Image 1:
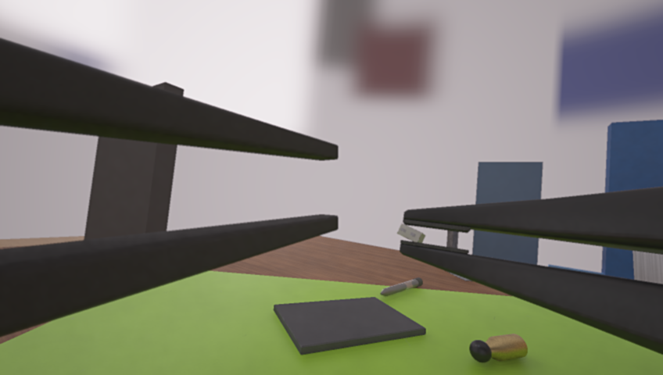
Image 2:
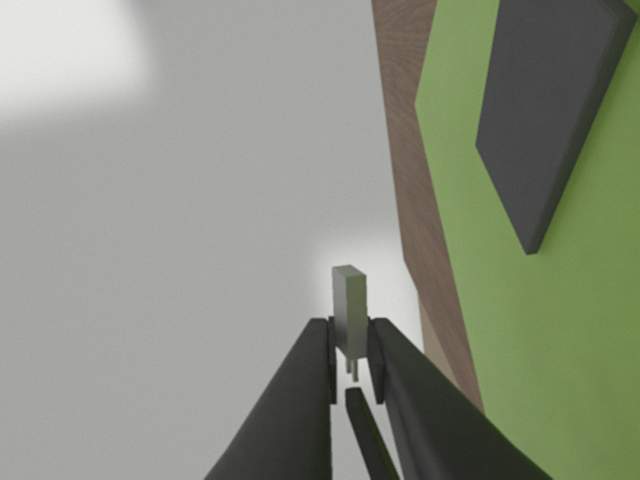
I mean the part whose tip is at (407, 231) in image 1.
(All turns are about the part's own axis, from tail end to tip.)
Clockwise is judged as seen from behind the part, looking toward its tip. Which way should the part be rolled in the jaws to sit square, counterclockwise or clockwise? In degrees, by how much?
18° clockwise
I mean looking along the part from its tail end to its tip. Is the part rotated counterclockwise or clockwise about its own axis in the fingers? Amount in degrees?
18° counterclockwise
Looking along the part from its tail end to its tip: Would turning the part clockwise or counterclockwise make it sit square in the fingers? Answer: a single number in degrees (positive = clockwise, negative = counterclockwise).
18
